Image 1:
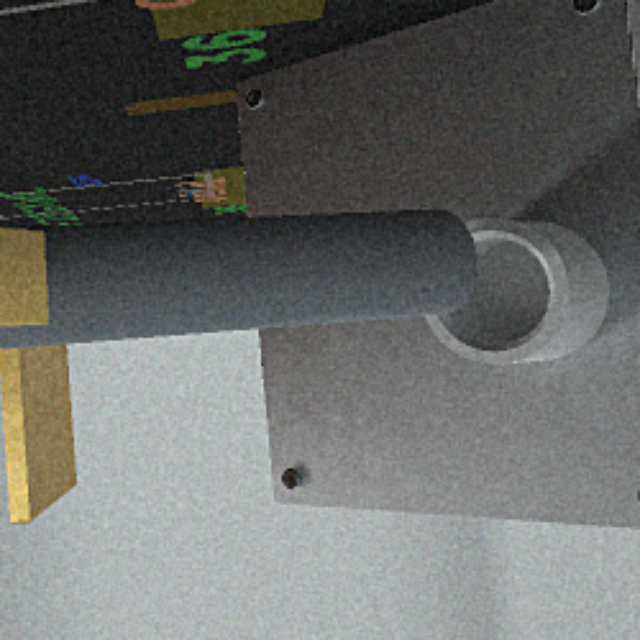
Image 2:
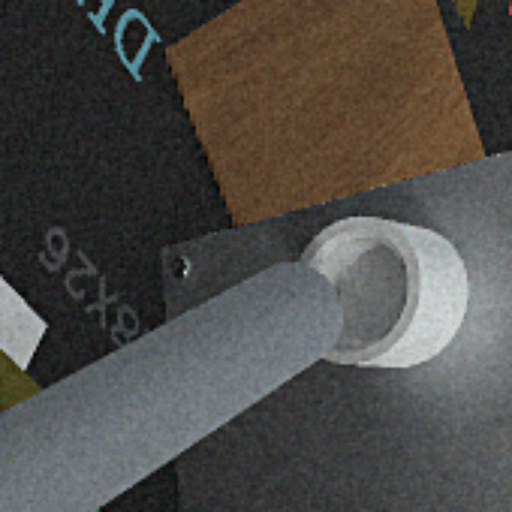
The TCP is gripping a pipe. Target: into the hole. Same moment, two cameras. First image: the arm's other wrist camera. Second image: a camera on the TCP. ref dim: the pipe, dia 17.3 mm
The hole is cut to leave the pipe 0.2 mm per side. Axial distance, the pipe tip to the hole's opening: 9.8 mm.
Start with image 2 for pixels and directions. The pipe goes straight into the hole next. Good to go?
Not yet. Tilt the pipe's rear end 20° up in the image and 8° away from the camera, pivoting on its tip. Shift the pipe 5 mm up in the image and 4 mm towards the camera. Then slide it straight in.
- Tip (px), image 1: (437, 261)
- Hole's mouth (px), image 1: (490, 290)
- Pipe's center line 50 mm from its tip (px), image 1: (165, 278)
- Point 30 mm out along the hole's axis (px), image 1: (395, 291)
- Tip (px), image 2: (294, 313)
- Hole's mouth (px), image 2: (352, 290)
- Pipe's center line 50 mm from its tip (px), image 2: (118, 420)
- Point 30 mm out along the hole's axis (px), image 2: (245, 275)
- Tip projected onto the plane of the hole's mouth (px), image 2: (327, 316)
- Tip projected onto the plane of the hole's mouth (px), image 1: (466, 262)
